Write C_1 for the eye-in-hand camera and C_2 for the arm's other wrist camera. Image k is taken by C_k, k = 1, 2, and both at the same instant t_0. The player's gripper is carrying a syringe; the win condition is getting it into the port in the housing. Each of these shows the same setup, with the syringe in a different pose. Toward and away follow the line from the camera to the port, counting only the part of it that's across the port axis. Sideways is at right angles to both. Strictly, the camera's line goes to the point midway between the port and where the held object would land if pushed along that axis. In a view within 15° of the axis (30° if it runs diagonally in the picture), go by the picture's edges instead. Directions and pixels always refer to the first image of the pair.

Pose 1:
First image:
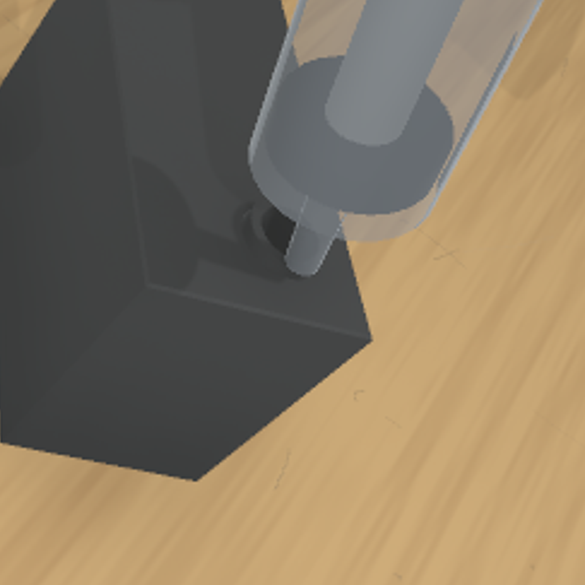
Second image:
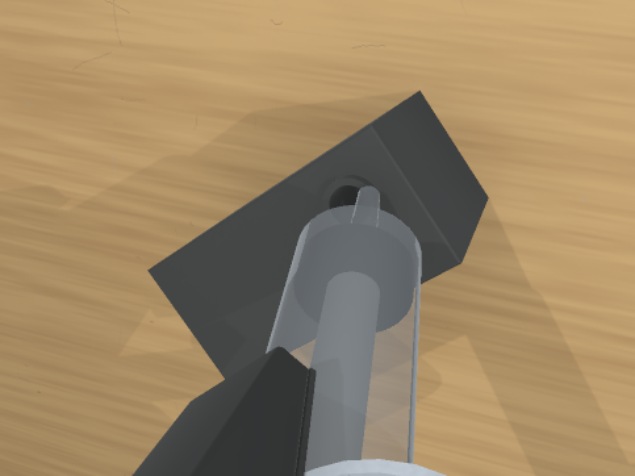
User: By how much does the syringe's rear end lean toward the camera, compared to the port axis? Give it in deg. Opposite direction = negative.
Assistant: 14

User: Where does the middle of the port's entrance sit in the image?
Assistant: (290, 233)

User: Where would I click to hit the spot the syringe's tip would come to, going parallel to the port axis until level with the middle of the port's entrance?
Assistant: (298, 265)

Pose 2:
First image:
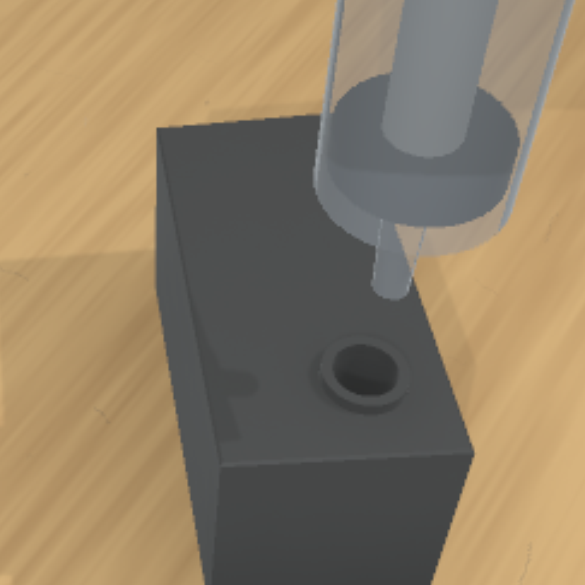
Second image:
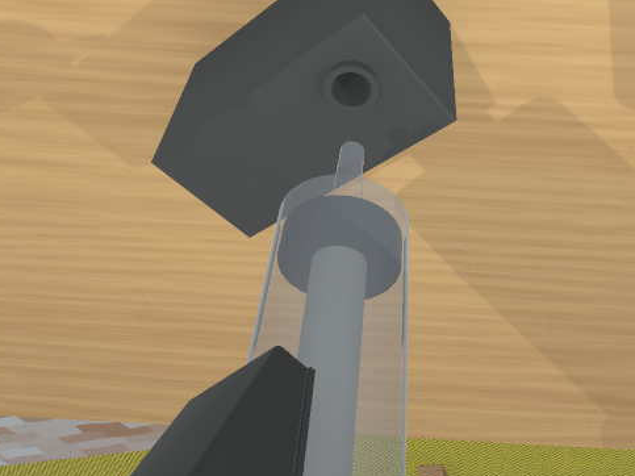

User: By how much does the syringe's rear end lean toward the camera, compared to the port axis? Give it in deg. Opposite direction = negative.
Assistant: 0

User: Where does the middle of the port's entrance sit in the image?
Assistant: (365, 370)

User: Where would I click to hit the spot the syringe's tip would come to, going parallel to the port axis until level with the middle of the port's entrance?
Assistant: (369, 384)

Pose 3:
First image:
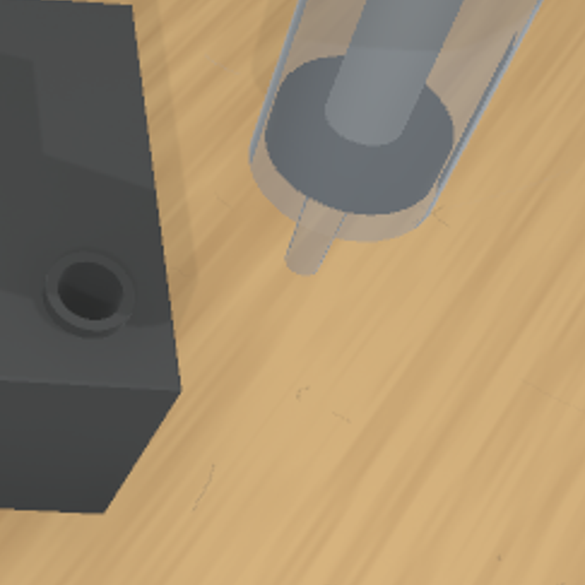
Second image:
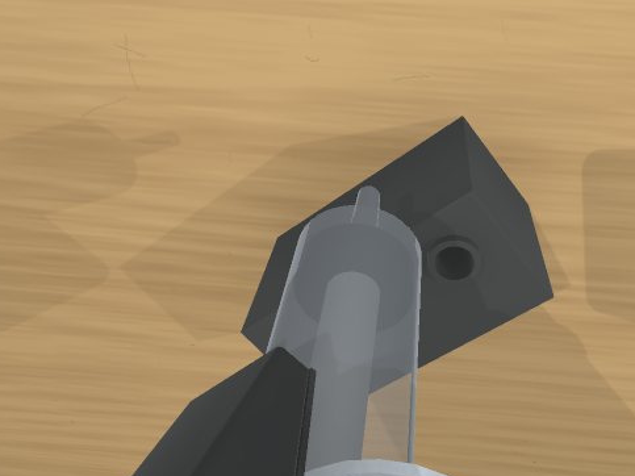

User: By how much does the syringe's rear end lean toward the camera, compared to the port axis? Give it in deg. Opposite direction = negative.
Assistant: -2

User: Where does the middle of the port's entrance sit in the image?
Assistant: (90, 290)

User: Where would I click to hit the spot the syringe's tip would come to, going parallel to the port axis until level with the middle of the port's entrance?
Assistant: (284, 287)

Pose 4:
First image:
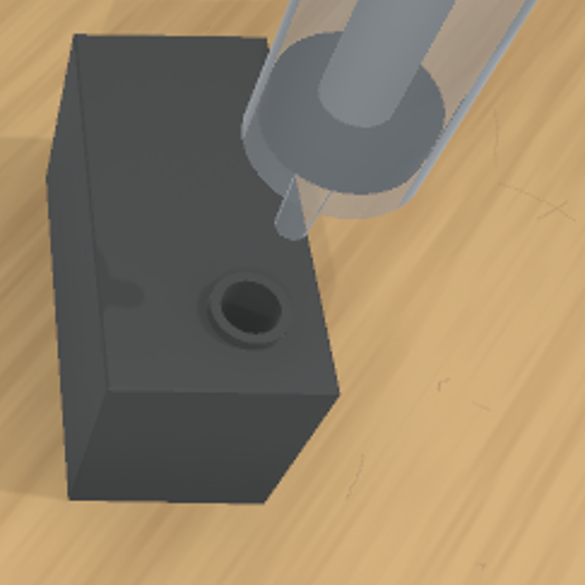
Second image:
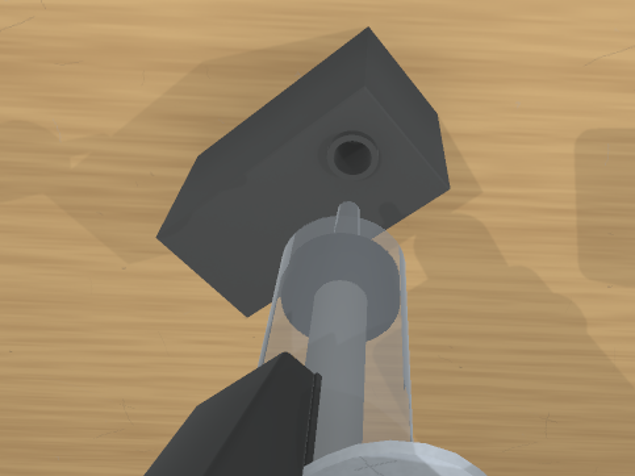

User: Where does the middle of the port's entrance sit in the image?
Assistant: (251, 307)

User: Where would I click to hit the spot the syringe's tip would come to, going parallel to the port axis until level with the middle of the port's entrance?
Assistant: (250, 307)

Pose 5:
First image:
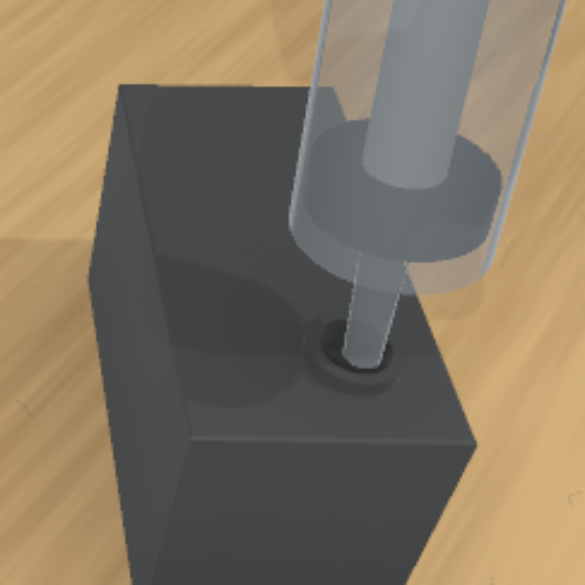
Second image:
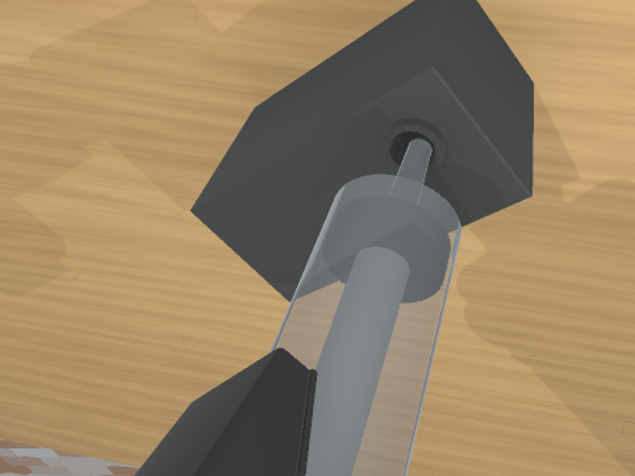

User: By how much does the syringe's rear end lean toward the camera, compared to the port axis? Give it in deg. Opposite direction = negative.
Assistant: -5

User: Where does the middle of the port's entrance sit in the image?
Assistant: (355, 346)

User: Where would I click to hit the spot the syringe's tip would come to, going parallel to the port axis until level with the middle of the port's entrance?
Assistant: (360, 358)
